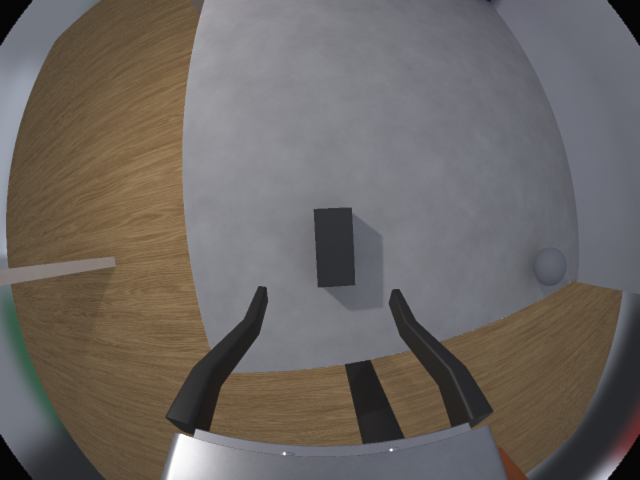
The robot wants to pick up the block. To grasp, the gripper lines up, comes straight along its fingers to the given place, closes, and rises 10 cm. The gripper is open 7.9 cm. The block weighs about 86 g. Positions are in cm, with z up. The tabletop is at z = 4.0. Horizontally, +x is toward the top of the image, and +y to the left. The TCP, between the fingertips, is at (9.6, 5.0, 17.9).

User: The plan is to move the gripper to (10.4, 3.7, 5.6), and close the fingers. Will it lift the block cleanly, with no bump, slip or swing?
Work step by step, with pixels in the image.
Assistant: Open fingertips: (300, 261) and (368, 262)
Their height above the table: 1.6 cm
Way in: clear.
The fingers overlap it by 1.4 cm from their tips.
Width at the pads: 4.3 cm
Once gripped, the pads press on it about 5° from head-on.
Weight: about 86 g
Center of mass: (333, 247)
The pads can hold that.
Answer: Yes

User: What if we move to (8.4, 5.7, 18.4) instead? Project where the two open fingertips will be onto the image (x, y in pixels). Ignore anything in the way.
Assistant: (255, 314) and (380, 317)

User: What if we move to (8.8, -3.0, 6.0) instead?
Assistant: (358, 274) and (420, 274)
